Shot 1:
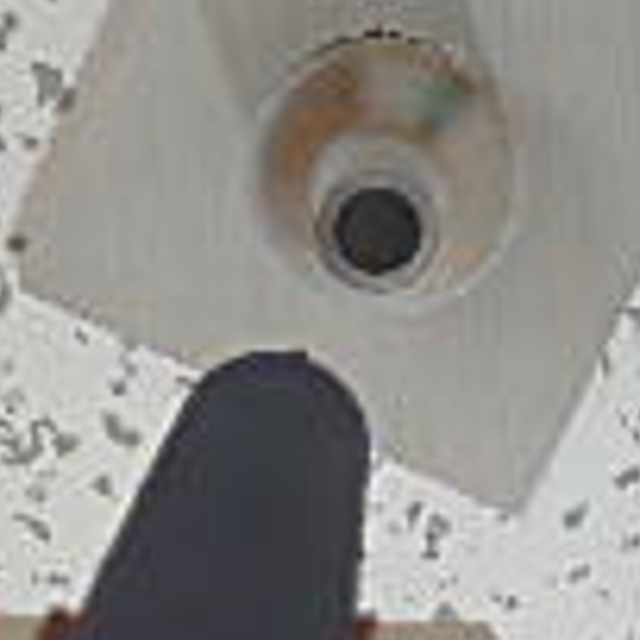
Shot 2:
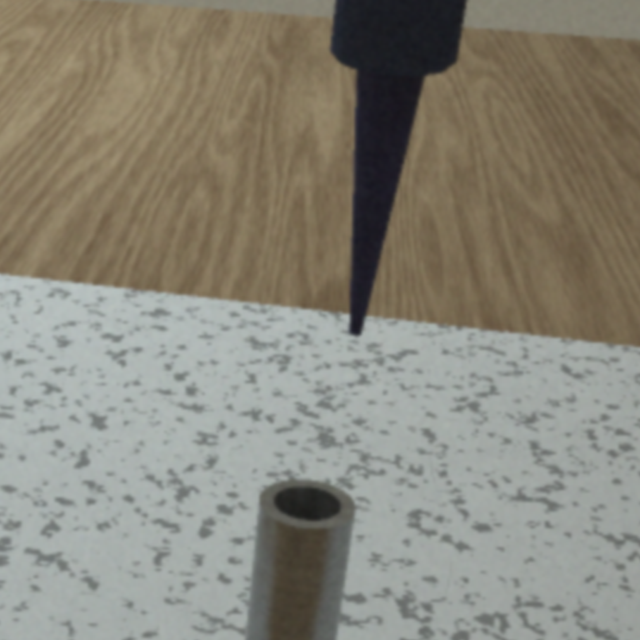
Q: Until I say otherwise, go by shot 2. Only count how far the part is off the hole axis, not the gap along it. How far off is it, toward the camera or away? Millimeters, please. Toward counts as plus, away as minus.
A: -11 mm
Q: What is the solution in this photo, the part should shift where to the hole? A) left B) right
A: A
